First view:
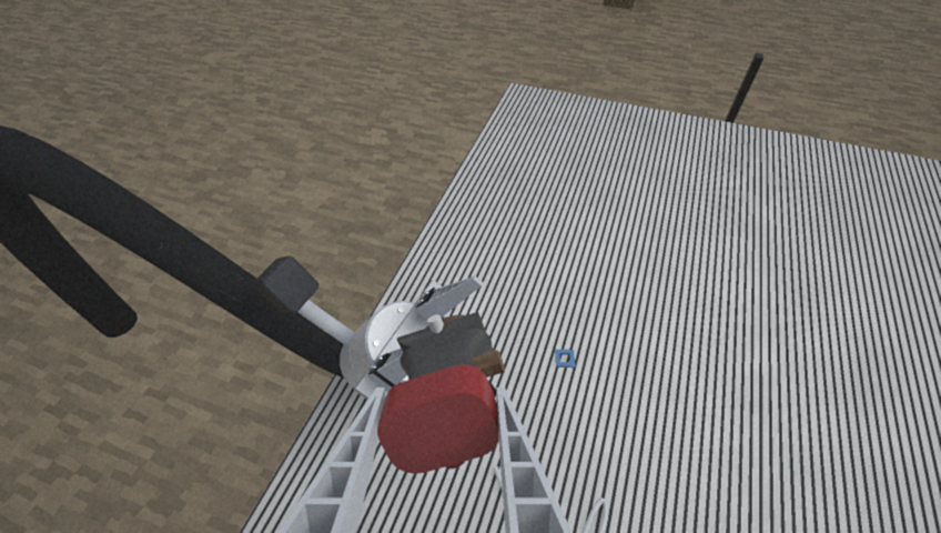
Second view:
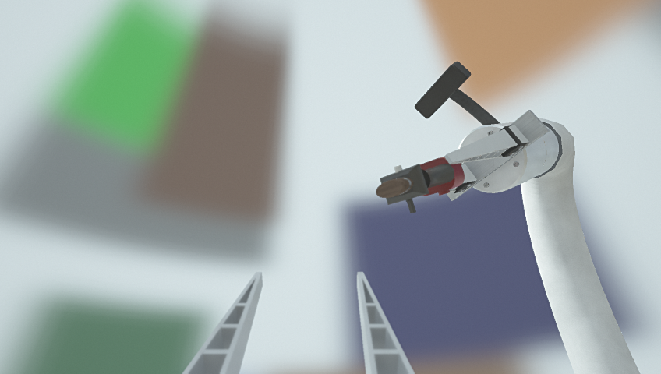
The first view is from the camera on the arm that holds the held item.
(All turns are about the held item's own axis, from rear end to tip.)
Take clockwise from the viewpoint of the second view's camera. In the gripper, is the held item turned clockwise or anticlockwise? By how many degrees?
20 degrees clockwise
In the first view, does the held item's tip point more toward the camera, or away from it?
away
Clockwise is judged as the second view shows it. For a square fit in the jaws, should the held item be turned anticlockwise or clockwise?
anticlockwise
